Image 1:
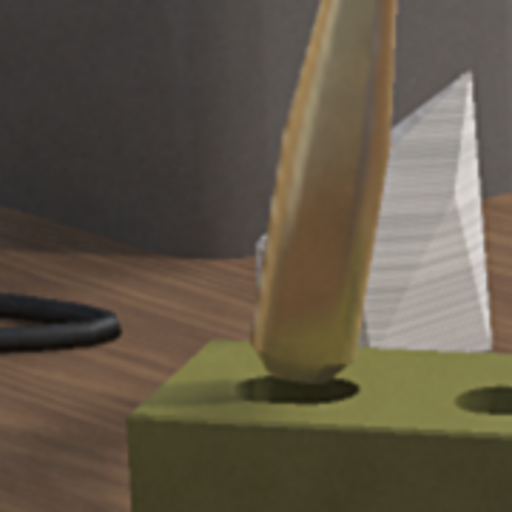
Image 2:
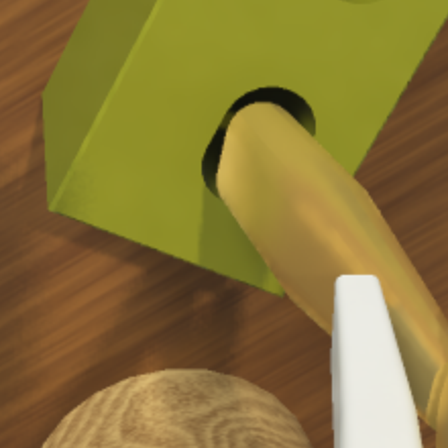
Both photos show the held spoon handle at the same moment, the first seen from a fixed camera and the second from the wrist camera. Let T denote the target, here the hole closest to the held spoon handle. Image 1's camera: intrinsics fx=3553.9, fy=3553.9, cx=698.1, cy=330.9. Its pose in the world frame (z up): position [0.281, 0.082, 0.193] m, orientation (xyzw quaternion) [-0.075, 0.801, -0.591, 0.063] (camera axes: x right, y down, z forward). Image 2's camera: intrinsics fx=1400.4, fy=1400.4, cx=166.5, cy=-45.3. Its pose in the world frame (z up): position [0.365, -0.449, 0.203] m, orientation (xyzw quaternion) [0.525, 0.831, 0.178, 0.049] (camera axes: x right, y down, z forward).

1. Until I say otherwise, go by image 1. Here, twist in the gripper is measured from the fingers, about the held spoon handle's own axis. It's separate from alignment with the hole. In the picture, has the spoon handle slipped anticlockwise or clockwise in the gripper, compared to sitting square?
clockwise
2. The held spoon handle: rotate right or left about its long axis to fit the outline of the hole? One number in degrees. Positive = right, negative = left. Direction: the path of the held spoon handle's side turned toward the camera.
-13
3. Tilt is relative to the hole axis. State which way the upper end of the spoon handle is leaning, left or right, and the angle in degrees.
Right, 11 degrees
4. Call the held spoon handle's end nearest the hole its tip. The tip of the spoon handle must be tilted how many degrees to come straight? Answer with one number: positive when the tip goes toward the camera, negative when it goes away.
+4°
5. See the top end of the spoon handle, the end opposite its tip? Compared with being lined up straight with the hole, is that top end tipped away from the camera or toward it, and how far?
Toward the camera, 4 degrees.
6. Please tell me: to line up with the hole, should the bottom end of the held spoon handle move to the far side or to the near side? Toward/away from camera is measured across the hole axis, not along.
Near side
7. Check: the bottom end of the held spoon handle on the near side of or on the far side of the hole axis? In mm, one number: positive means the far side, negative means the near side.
1.7
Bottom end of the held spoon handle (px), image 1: [298, 374]
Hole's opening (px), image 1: [295, 389]
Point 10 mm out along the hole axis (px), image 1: [292, 322]
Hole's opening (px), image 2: [258, 147]
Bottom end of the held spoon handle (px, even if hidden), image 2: [248, 148]
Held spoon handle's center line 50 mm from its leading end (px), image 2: [373, 299]
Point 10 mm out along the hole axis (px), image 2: [271, 184]
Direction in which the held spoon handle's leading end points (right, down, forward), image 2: [-0.19, -0.17, 0.97]
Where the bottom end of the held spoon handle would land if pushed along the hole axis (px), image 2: [246, 142]
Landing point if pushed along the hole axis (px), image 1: [299, 386]
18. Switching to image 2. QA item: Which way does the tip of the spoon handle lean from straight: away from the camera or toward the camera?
The tip leans 8° away from the camera.
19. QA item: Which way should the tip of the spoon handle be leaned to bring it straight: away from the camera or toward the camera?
The tip should be leaned 8° toward the camera.
